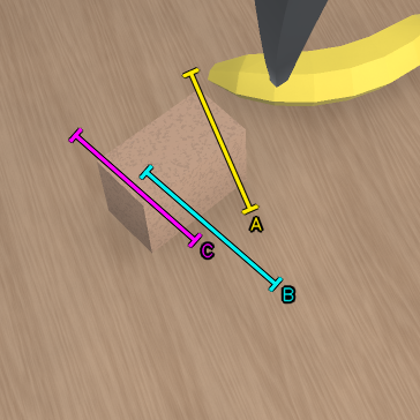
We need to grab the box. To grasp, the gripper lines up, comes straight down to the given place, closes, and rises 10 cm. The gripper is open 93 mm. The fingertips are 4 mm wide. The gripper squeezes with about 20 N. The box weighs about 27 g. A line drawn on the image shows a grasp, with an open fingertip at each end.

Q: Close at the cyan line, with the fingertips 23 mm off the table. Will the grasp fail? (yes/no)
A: yes
